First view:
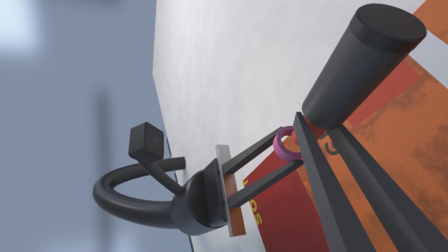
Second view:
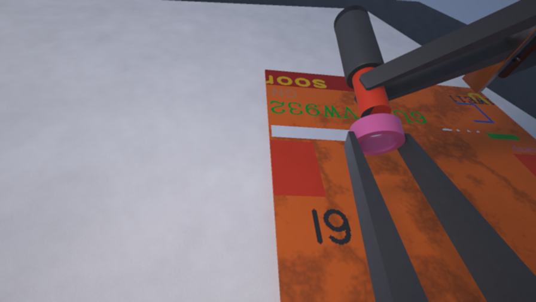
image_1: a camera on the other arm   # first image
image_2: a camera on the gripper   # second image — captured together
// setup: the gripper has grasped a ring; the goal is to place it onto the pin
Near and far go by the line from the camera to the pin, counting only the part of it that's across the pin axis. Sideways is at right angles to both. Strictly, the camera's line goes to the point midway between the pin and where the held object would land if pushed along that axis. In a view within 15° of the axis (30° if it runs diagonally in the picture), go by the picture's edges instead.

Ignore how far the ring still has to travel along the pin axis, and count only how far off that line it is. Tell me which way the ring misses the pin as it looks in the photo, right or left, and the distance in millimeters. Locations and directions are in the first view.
Left, 4.0 millimeters

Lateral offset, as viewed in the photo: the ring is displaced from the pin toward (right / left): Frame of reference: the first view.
Left

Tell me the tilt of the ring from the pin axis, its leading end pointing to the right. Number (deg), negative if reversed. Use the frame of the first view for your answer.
2
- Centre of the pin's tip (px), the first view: (303, 137)
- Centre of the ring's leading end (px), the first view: (294, 140)
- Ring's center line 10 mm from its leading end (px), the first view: (289, 146)
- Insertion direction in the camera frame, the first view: [0.07, -0.55, -0.83]
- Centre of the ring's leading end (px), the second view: (374, 127)
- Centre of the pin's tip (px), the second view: (375, 114)
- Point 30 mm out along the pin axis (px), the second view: (388, 161)
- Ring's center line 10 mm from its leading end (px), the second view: (377, 143)
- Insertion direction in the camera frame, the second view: [-0.01, -0.88, 0.48]
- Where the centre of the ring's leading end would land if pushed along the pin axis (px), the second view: (370, 112)
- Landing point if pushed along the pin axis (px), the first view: (299, 133)
